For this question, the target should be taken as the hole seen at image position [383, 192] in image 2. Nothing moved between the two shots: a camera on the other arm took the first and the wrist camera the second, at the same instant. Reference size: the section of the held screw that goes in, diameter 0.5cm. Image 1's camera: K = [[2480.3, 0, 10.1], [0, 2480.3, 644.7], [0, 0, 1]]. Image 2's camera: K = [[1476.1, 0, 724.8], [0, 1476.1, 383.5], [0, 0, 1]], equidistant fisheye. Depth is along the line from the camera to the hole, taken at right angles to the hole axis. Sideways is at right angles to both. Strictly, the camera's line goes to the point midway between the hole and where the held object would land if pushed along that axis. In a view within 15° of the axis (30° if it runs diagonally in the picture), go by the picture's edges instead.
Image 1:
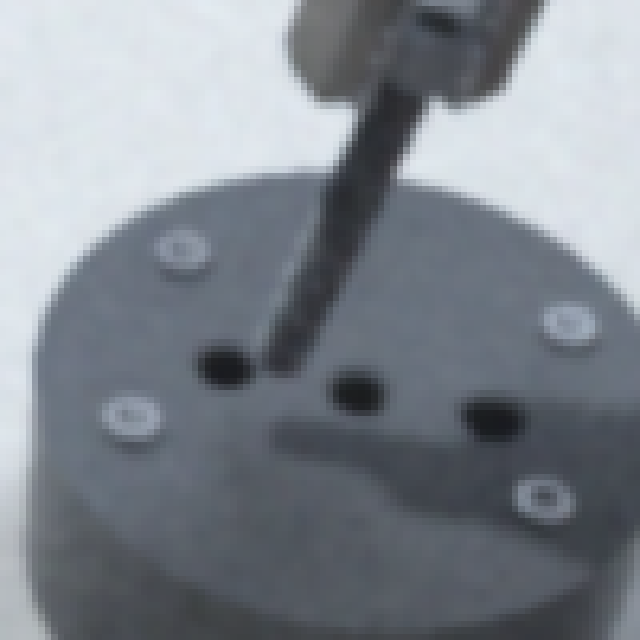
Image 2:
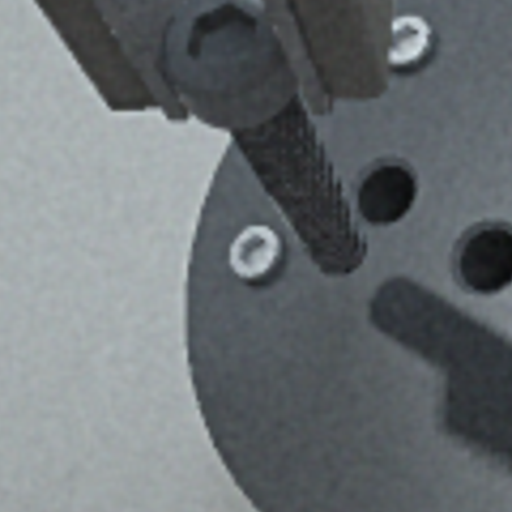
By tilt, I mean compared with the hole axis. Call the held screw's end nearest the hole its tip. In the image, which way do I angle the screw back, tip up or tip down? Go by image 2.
Tip up
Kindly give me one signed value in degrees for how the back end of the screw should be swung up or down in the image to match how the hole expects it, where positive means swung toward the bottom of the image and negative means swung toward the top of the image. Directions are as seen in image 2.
+9.3°
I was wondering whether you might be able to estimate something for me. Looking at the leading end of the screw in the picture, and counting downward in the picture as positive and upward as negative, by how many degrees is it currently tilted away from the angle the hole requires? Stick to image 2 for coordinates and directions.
+9.3°
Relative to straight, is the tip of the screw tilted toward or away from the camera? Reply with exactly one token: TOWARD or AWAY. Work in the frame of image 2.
AWAY
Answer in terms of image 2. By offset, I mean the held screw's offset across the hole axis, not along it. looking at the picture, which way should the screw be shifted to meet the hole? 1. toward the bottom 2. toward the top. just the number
2
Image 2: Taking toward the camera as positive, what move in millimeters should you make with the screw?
-5 mm
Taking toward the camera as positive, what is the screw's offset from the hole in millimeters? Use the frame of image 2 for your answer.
5 mm
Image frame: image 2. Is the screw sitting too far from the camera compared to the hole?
No
